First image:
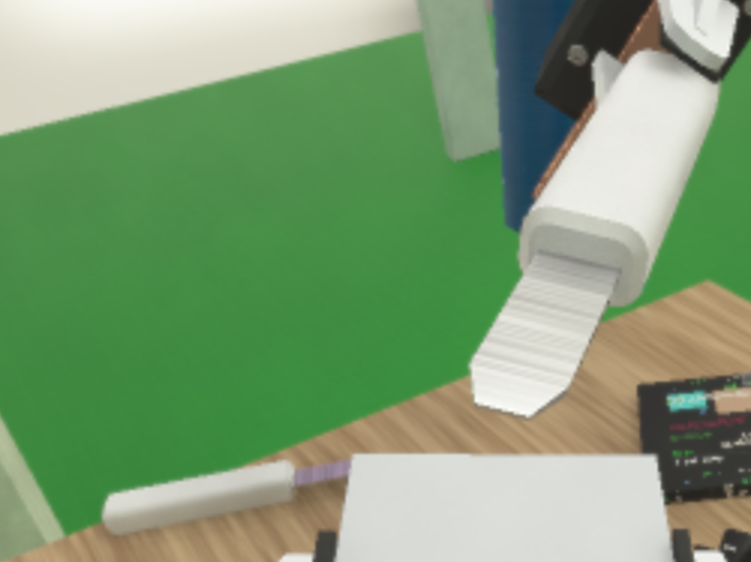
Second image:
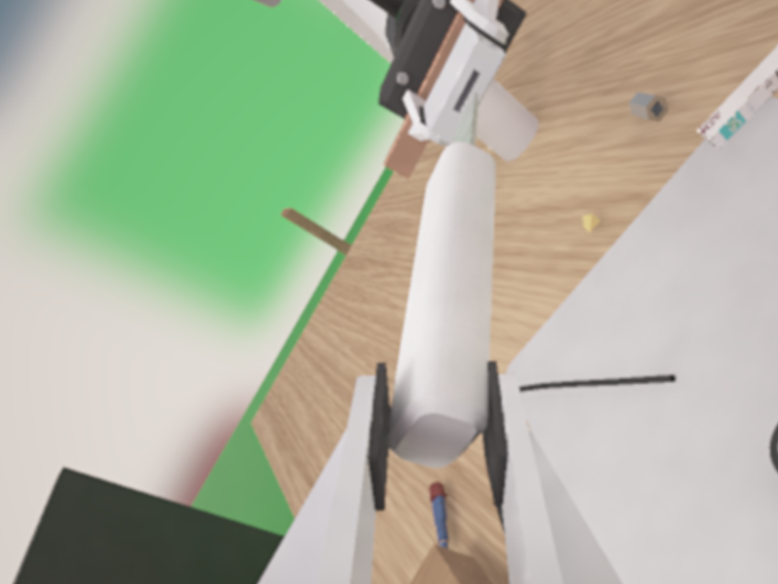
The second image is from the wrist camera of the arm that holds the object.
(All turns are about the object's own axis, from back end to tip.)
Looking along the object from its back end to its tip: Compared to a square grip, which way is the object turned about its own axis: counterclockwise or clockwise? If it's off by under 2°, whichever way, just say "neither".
Clockwise
